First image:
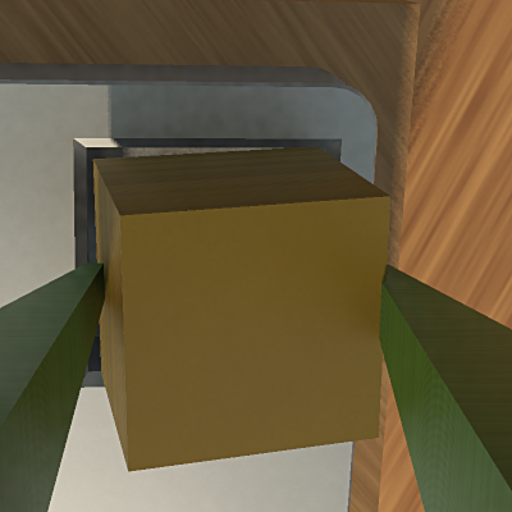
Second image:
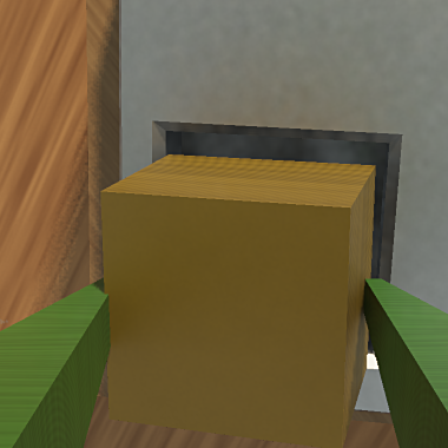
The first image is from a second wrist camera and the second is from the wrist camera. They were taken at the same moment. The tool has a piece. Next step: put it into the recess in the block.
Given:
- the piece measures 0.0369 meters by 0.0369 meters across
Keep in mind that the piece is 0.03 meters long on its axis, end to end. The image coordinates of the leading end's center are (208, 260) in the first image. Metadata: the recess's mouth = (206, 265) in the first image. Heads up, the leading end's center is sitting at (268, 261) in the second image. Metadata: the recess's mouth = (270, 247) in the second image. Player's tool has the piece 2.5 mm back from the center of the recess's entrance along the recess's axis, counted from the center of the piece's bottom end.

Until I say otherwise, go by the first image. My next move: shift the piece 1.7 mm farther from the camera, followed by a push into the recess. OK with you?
Not yet. Tilt the piece's back end 7° left and 2° closer to the camera, pivoting on its leading end. Then make that move, and guide it straight in.
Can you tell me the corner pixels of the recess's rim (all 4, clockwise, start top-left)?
(85, 150), (329, 150), (316, 370), (88, 376)
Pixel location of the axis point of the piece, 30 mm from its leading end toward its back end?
(257, 333)
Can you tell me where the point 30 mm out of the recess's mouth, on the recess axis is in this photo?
(228, 339)
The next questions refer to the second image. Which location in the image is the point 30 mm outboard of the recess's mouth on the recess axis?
(249, 305)
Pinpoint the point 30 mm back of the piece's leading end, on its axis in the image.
(222, 320)
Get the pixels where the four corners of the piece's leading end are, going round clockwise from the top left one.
(168, 154), (375, 165), (367, 367), (172, 345)
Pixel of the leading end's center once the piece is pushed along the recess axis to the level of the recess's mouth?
(269, 256)
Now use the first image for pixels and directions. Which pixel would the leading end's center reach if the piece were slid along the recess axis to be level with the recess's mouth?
(207, 255)
